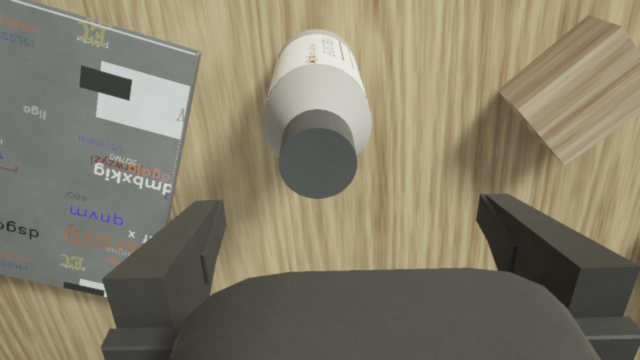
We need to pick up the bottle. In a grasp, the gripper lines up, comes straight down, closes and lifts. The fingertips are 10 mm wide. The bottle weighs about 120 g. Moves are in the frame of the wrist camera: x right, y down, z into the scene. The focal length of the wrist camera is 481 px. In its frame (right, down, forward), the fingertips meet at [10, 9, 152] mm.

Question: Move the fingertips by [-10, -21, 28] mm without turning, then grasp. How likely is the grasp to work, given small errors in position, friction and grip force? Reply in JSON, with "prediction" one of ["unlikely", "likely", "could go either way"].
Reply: {"prediction": "likely"}
